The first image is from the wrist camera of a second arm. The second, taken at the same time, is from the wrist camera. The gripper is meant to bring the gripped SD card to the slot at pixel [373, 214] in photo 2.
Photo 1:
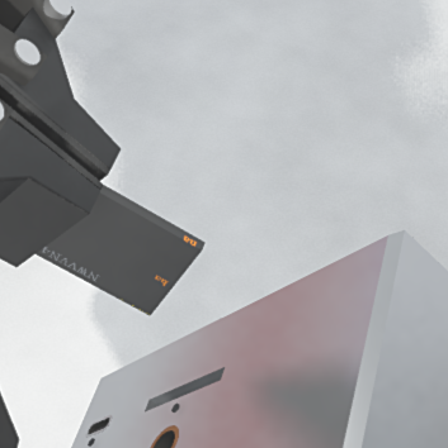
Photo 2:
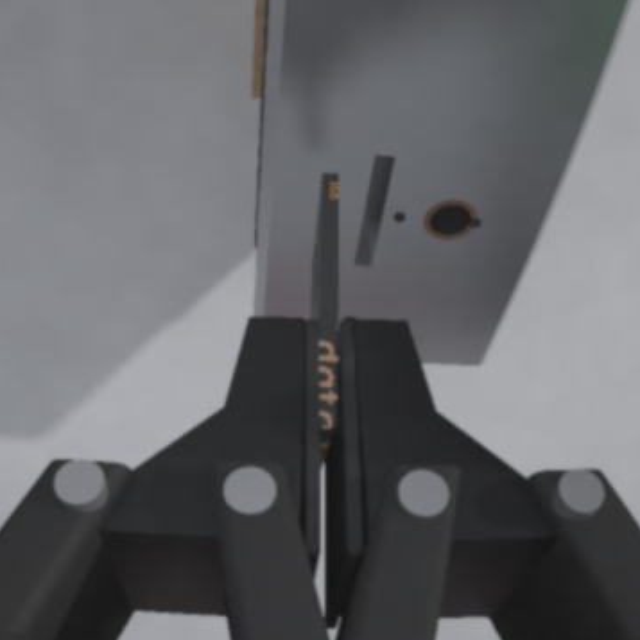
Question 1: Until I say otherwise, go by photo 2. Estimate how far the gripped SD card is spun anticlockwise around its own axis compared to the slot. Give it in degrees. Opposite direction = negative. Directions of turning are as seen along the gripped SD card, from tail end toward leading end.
2
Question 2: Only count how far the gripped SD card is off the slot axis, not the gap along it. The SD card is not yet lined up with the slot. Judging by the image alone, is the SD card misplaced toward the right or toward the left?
Toward the left
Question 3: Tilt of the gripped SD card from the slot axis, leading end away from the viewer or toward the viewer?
Toward
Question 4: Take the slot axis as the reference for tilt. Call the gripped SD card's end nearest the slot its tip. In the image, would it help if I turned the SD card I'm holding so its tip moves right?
No
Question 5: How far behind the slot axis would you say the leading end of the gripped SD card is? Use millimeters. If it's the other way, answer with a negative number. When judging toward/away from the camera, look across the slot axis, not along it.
-15.3
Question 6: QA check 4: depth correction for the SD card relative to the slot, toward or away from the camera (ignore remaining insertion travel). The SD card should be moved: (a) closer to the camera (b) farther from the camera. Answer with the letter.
b
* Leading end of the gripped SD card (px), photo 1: (176, 281)
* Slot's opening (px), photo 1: (182, 390)
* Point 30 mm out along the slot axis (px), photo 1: (63, 305)
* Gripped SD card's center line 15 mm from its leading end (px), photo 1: (105, 242)
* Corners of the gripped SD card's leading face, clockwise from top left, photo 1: (205, 242), (202, 250), (150, 316), (153, 308)
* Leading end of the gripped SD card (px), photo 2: (324, 222)
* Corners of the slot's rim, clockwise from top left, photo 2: (374, 155), (395, 156), (371, 266), (353, 265)
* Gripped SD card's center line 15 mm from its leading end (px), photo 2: (322, 323)
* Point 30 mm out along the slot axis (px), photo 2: (387, 364)
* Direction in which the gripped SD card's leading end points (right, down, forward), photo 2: [0.07, -0.92, 0.39]
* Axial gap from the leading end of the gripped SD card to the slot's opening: 16.7 mm
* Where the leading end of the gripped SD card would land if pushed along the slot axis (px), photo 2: (320, 145)
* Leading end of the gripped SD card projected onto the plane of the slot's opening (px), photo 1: (240, 330)
